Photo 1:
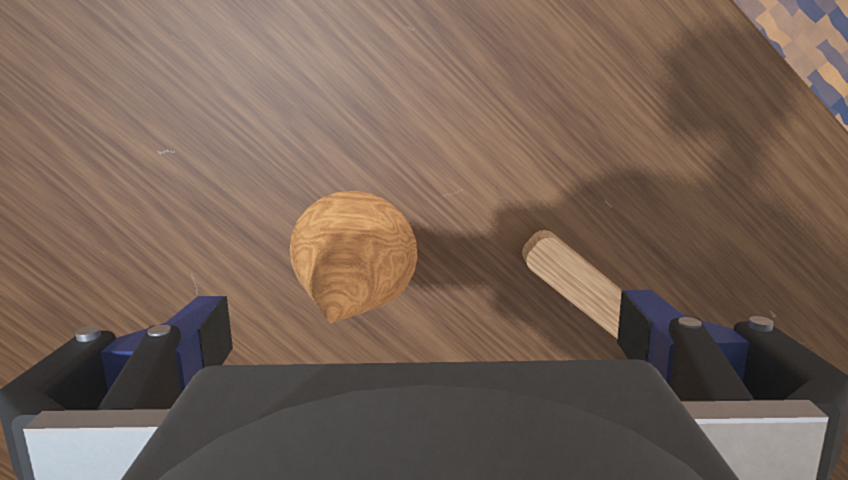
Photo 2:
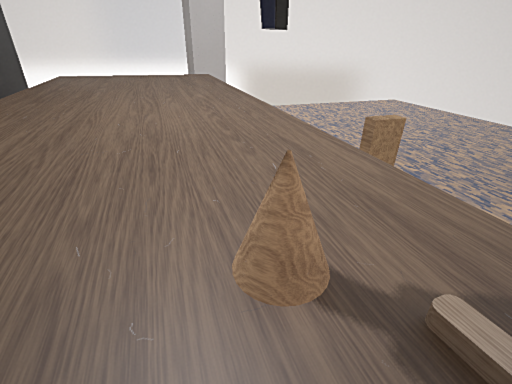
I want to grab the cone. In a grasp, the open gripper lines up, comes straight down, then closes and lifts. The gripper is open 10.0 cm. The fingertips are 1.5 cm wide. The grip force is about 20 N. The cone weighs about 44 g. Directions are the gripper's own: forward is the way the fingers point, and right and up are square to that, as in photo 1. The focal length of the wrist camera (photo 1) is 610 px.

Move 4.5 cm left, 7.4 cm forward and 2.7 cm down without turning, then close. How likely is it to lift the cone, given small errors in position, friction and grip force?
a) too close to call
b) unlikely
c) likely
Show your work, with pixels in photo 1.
Open fingertips: (178, 308) and (438, 304)
Their height above the table: 5.4 cm
Way in: clear.
The fingers overlap it by 2.1 cm from their tips.
Width at the pads: 1.7 cm
Once gripped, the pads press on it about 20° from head-on.
Weight: about 44 g
Center of mass: (348, 267), 0.2 cm horizontally from the middle of where it's gripped
The pads can hold that.
Answer: c
